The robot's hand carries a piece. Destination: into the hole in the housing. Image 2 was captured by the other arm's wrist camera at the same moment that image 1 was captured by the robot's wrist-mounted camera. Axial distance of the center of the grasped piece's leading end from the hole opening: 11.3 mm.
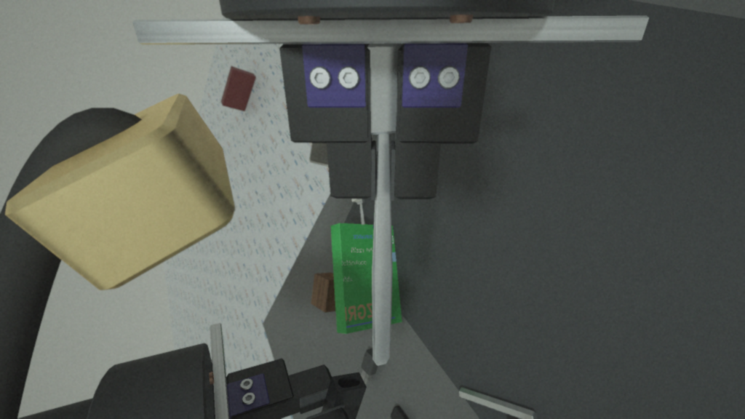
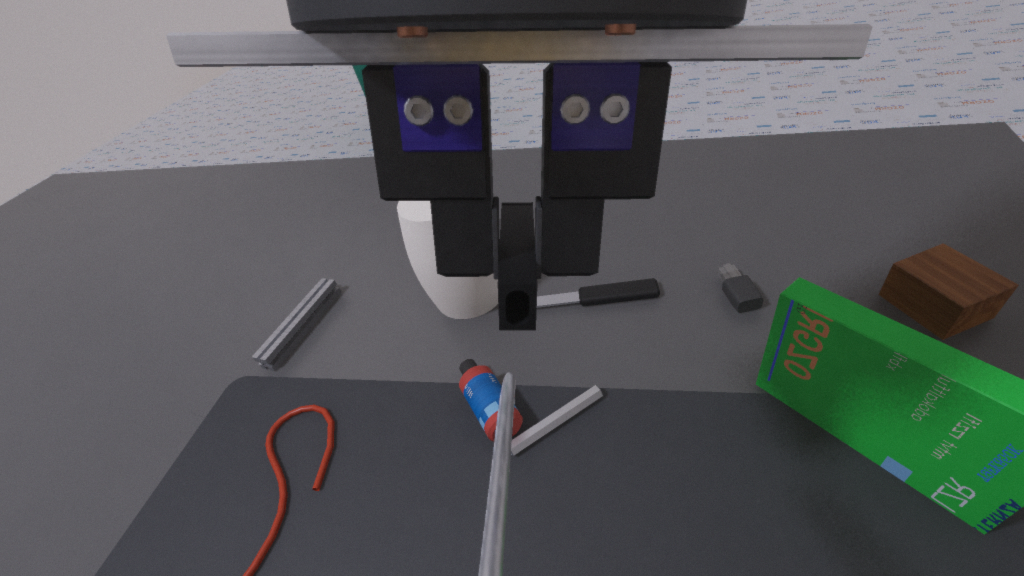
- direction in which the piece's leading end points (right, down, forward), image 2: [0.04, -0.36, 0.93]

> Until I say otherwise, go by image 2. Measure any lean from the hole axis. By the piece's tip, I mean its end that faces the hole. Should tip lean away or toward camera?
toward

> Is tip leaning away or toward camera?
away
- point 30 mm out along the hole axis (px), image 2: (518, 415)
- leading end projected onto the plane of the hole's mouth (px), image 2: (508, 346)
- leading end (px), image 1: (381, 363)
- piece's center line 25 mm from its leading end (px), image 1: (381, 325)

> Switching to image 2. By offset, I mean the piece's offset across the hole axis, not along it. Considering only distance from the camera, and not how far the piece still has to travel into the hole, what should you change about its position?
Move it closer to the camera

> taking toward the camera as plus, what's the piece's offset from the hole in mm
-13.1 mm
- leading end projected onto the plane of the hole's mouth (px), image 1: (375, 381)
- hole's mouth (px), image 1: (349, 381)

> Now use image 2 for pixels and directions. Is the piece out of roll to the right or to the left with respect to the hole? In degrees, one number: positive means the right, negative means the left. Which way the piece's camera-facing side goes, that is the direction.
10

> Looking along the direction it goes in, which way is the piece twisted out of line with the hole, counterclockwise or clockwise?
It's twisted 10° clockwise out of line.

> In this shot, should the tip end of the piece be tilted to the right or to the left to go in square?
It should be tilted to the left.
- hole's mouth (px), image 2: (517, 308)
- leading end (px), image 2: (508, 381)

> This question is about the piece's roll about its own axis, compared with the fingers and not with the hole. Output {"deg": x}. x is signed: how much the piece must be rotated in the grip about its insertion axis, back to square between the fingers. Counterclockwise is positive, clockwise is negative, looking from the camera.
{"deg": -17}

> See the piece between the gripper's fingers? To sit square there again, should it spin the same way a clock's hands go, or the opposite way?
It should spin the same way as a clock's hands, by 17°.
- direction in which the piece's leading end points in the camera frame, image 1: [0.01, 0.88, 0.47]

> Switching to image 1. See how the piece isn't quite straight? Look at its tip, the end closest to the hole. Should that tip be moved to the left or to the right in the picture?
Left
